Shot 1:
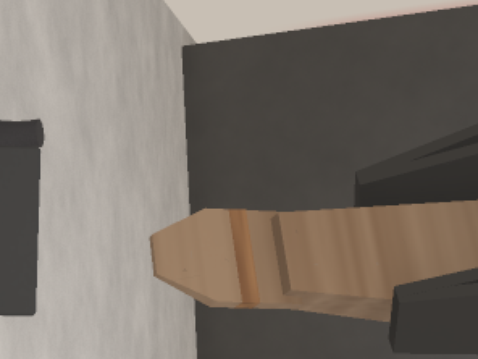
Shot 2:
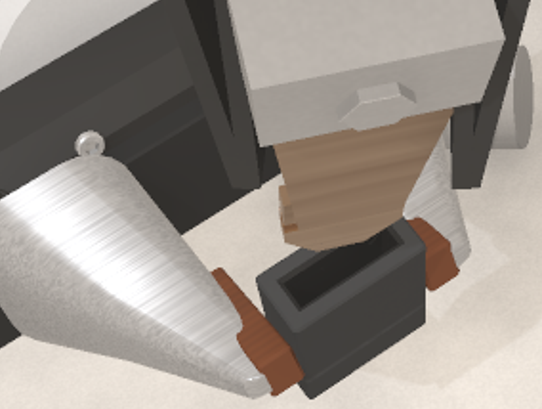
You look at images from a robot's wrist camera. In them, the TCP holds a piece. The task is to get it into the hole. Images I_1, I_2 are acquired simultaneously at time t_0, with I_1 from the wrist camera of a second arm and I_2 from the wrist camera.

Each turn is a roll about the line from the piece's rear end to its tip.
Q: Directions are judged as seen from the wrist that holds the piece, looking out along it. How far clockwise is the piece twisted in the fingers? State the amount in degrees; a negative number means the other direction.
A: -14
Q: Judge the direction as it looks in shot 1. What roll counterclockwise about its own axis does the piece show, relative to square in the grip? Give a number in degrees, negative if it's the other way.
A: -14
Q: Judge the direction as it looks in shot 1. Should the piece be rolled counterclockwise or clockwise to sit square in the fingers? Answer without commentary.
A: Counterclockwise
